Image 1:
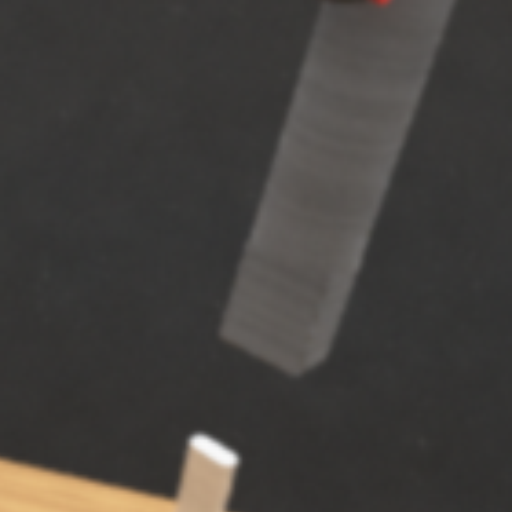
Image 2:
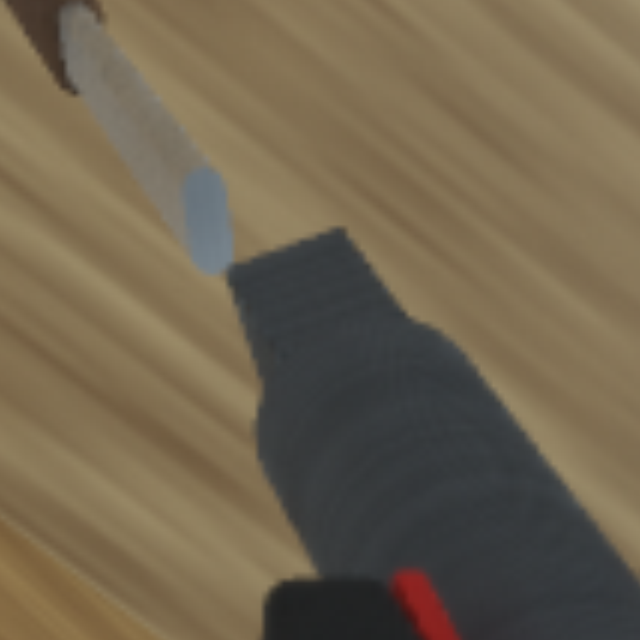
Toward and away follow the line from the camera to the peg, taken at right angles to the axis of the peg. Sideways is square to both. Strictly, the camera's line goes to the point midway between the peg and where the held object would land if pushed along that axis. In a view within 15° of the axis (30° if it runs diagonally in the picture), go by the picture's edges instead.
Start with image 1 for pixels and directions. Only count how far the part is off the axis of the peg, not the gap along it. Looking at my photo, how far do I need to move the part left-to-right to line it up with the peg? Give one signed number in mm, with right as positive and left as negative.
-4.2 mm
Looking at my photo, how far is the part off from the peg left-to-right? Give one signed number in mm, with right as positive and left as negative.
+4.2 mm
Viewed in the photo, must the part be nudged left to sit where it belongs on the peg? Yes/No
Yes
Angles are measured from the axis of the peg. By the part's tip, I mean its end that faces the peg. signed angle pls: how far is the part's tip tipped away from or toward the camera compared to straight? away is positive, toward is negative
+2°
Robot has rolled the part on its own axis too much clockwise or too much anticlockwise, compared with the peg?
anticlockwise
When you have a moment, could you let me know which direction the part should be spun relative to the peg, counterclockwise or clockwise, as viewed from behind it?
Clockwise
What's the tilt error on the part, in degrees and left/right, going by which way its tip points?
4° left
